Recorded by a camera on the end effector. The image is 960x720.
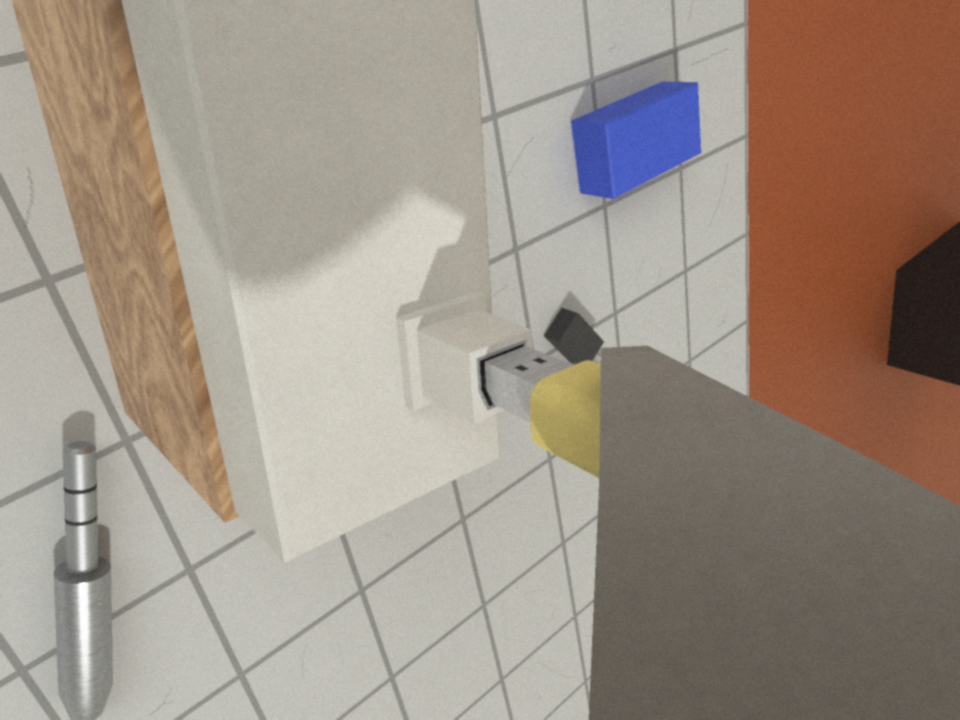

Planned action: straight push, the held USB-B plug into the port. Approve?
Yes. It's lined up and straight, so guide it straight in.
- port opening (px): (503, 376)
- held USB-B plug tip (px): (505, 375)
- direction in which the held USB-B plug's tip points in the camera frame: [-0.63, -0.28, 0.72]
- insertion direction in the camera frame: [-0.64, -0.28, 0.72]
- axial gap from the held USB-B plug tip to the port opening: 0.2 mm
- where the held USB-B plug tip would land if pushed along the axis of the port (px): (504, 375)
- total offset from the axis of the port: 0.3 mm
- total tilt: 0°
